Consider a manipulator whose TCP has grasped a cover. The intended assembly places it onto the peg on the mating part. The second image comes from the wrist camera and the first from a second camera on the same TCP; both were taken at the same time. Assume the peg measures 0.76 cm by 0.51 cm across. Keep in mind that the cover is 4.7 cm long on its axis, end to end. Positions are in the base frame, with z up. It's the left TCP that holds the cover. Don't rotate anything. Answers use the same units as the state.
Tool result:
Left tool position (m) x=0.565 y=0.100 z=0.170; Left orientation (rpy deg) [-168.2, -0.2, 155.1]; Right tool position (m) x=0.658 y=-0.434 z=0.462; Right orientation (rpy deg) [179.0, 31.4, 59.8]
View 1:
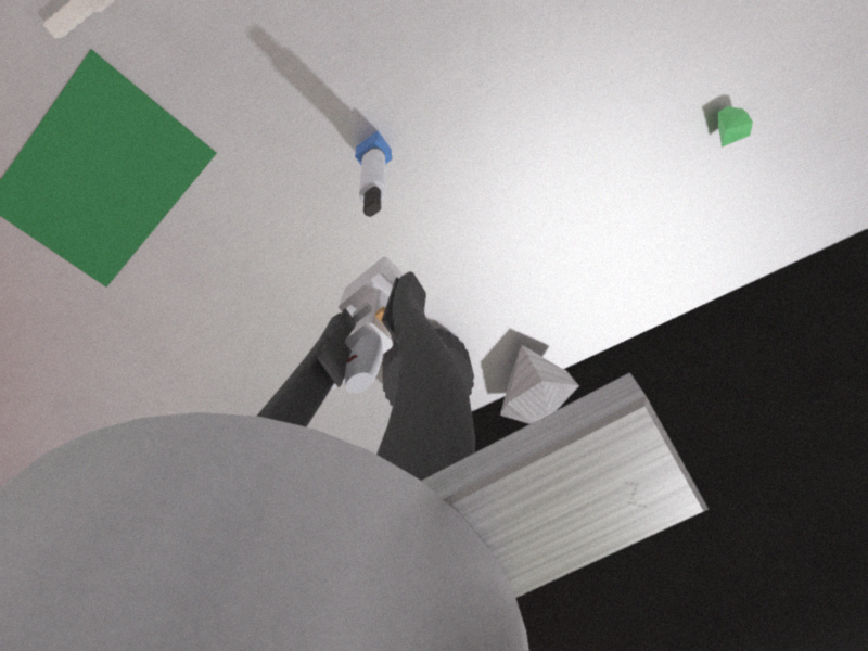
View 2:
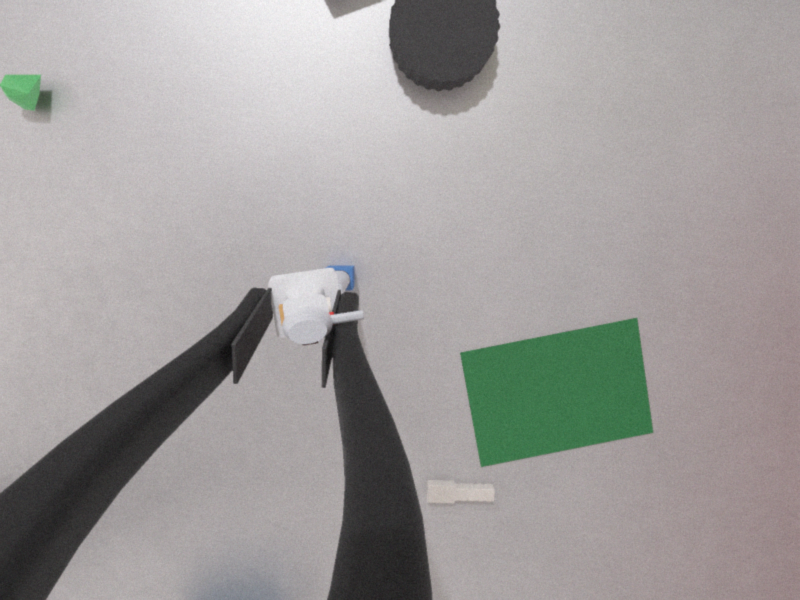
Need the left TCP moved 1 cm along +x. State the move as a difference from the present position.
x=0.010 y=0.000 z=0.000
